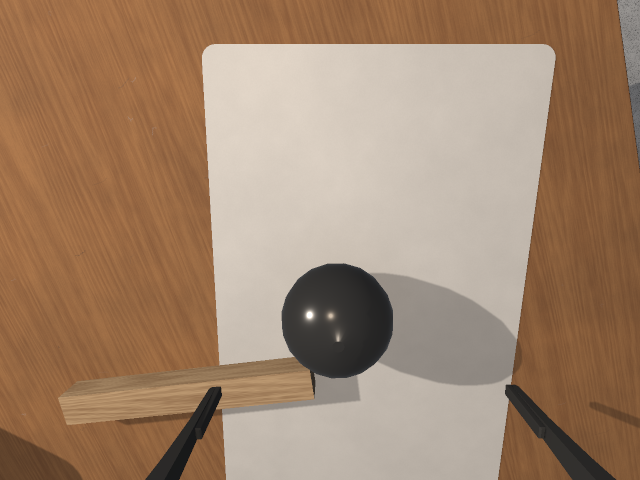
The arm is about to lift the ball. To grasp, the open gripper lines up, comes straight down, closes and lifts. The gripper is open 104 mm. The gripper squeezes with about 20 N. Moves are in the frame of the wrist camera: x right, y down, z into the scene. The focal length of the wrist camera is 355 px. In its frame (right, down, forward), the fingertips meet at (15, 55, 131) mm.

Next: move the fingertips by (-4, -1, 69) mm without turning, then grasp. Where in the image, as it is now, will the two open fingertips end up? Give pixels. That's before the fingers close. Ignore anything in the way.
(248, 336) and (433, 334)

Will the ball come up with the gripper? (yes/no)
no

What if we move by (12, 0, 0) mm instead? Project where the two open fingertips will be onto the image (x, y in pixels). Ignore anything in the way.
(255, 390) and (538, 388)

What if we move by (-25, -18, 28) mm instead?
(183, 323) and (414, 320)

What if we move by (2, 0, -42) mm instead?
(185, 459) and (601, 459)

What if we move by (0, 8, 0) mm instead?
(221, 412) and (504, 411)

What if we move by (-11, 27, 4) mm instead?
(196, 455) and (470, 455)

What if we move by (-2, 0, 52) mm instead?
(244, 348) and (447, 346)

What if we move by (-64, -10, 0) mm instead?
(51, 364) and (330, 362)
